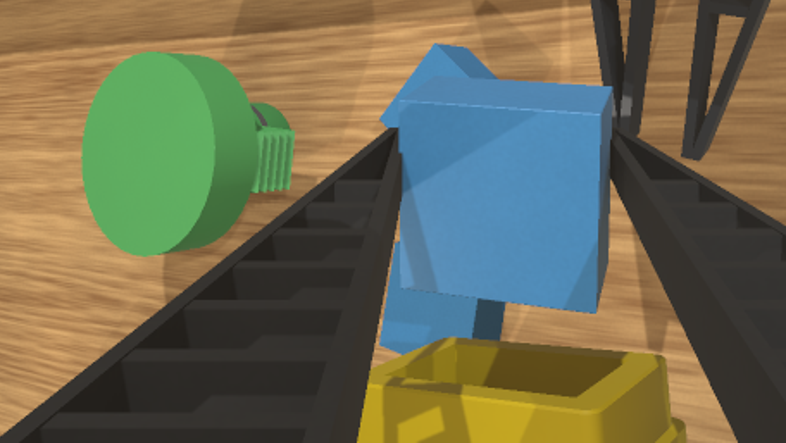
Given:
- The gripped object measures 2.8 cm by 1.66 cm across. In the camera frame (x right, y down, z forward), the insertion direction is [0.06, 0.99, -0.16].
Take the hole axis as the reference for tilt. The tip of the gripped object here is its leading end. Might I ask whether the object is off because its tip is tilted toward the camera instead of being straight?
No
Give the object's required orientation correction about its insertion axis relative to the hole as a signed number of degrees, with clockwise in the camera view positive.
15°
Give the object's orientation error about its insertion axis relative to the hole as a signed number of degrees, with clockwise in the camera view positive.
-15°
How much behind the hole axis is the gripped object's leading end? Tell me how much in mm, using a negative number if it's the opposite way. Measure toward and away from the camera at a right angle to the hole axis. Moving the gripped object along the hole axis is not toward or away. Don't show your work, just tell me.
-5.8
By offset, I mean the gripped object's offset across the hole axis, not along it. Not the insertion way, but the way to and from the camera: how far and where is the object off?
5.8 mm too close to the camera
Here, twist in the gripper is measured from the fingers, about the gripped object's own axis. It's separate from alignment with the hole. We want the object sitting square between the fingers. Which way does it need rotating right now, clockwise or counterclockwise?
It needs rotating counterclockwise, by 15°.
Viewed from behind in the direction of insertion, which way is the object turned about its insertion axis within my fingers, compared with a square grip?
Clockwise
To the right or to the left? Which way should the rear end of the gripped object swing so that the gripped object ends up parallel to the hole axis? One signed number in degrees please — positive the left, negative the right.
+4
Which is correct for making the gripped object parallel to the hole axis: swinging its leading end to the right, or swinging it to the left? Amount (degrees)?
right, 4 deg
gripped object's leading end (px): [508, 275]
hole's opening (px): [507, 367]
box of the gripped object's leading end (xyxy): [400, 242, 608, 314]
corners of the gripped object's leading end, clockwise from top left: [434, 242], [608, 262], [596, 314], [400, 288]
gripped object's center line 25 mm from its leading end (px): [509, 112]
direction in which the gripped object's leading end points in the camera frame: [0.00, 0.99, 0.14]
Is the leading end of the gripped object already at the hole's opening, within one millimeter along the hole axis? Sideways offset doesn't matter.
no
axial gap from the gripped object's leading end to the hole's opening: 14.4 mm
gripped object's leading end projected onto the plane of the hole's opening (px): [514, 377]
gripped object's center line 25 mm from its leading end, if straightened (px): [497, 107]
